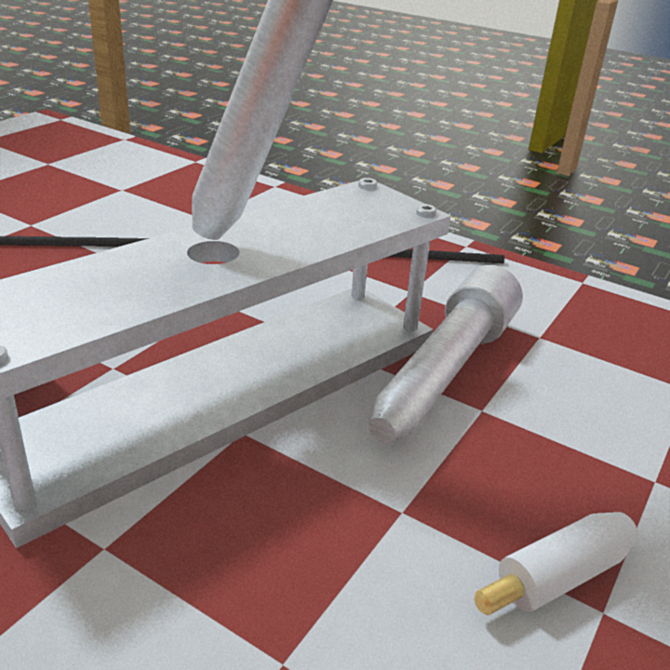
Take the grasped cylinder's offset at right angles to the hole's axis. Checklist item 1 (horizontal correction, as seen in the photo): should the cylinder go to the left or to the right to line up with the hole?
Right
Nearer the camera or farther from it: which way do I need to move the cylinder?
Nearer the camera.
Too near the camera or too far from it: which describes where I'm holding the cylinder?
Too far from it.
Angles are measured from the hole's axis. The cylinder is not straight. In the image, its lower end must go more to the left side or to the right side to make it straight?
right
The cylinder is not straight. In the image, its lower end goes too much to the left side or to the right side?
left
